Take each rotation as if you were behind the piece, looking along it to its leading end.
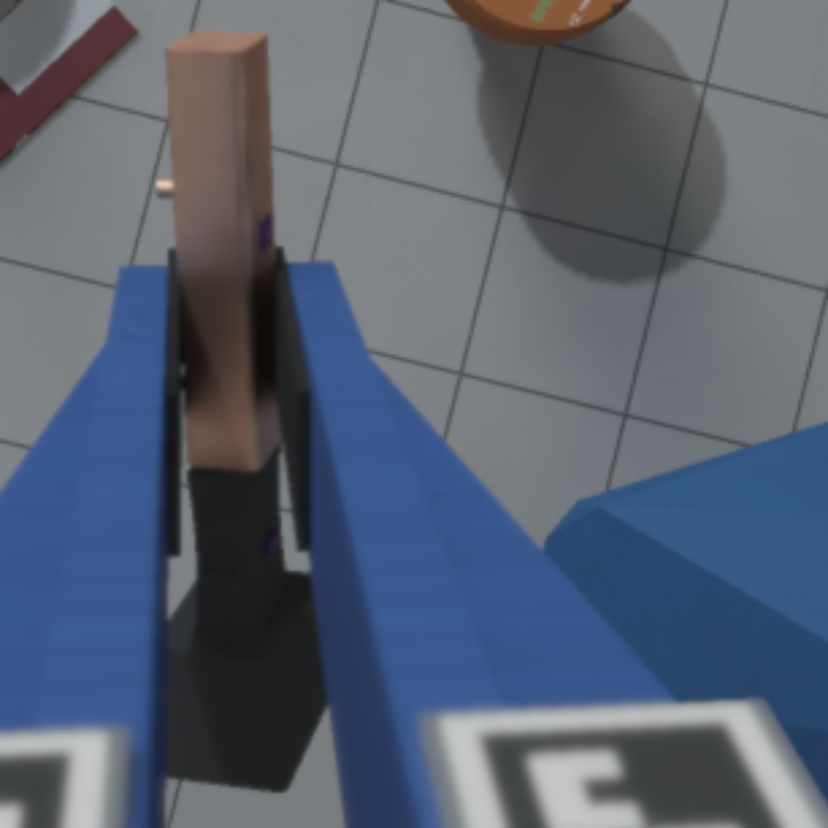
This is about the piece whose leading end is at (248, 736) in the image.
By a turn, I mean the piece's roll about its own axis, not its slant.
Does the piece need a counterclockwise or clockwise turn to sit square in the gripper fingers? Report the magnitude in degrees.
counterclockwise, 19°
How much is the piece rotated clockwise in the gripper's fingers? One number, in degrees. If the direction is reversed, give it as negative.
19
